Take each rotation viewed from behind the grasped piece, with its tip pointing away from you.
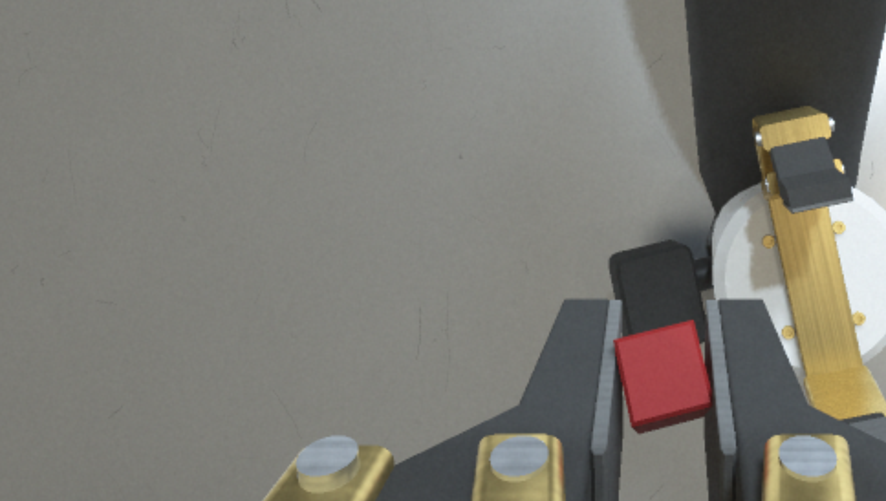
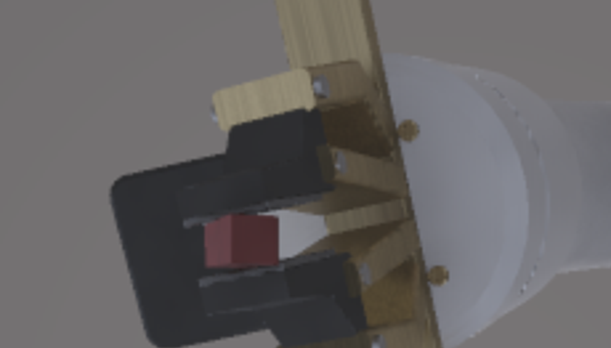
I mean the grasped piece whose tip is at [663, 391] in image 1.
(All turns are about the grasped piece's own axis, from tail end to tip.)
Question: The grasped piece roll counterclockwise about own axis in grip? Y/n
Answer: yes
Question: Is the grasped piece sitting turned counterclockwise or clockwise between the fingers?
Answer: counterclockwise
